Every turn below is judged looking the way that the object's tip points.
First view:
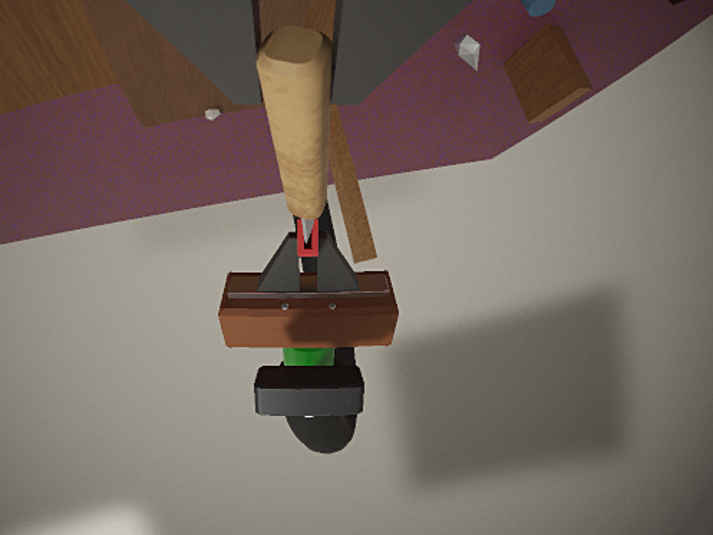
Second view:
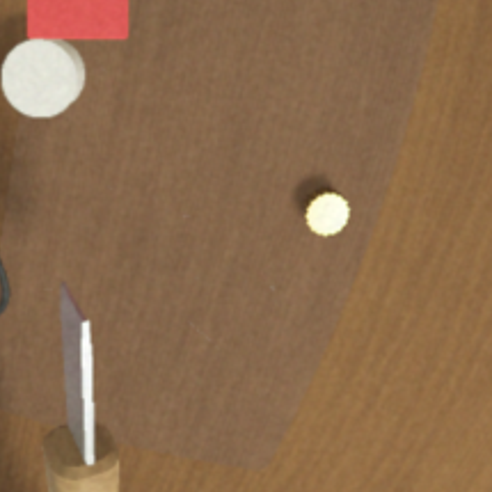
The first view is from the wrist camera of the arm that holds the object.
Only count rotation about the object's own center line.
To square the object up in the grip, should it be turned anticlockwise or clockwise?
Anticlockwise
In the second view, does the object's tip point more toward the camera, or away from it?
Toward
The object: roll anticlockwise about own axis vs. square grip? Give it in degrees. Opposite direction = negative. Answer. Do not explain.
-19
